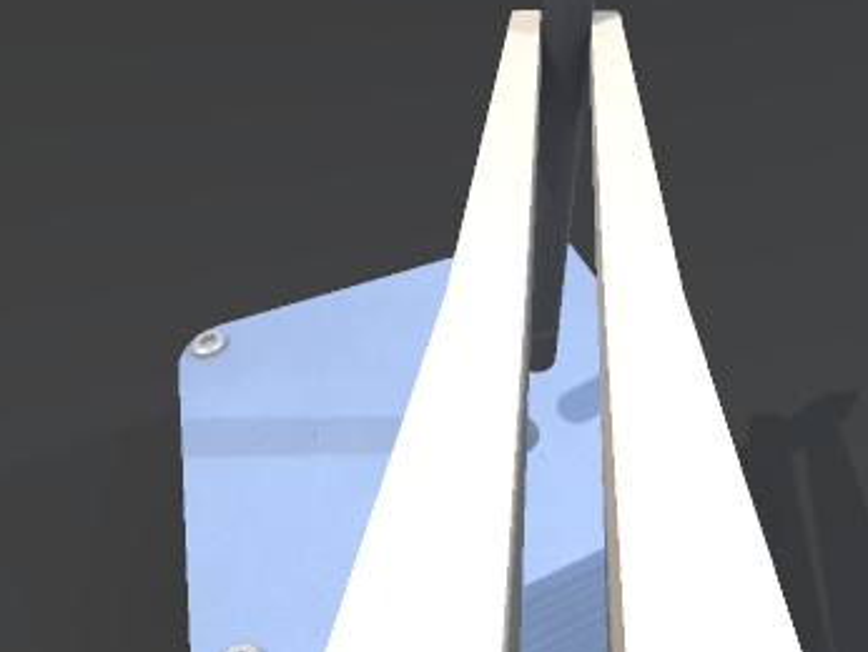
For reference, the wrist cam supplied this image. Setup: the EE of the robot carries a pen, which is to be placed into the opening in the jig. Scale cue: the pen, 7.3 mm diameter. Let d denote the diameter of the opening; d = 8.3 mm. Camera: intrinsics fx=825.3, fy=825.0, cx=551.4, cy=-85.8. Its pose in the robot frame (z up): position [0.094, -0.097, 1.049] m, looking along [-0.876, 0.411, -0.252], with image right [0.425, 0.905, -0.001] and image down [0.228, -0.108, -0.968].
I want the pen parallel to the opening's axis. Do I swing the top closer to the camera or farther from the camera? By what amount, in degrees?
0°
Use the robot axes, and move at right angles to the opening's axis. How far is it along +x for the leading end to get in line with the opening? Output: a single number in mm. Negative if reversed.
-1.0
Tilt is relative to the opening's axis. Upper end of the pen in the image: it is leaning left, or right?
right
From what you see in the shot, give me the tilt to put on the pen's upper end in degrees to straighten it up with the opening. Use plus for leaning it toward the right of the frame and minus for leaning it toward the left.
-5°
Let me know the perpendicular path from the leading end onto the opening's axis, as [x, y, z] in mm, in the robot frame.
[-1.0, -3.1, 0.0]
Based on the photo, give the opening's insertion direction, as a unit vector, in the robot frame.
[0.00, 0.00, -1.00]
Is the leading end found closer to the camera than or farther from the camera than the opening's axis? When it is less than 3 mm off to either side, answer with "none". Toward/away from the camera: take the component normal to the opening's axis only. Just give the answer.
none
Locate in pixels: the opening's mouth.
[515, 434]
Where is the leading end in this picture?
[533, 360]
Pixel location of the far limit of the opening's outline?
[515, 414]
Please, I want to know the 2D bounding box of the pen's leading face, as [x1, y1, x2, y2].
[517, 348, 549, 373]
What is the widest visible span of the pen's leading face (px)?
31 px
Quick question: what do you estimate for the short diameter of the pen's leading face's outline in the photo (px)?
24 px
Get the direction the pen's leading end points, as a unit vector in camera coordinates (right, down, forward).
[-0.09, 0.96, 0.26]
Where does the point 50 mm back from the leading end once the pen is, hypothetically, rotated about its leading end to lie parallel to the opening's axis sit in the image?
[531, 86]
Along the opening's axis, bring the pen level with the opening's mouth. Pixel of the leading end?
[534, 433]
